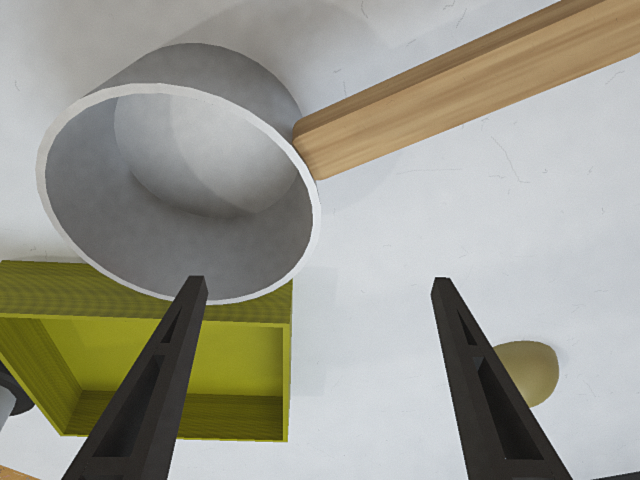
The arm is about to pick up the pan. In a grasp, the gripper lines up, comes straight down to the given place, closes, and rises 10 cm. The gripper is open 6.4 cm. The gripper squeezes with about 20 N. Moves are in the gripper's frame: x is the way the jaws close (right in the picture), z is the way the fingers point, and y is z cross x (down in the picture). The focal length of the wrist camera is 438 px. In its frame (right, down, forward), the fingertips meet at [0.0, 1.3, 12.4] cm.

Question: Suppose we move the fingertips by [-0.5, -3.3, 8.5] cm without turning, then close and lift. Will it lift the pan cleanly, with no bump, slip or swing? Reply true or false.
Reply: false

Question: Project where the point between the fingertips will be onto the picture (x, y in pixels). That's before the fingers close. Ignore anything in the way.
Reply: [307, 57]

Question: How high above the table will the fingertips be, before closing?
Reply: 3.8 cm
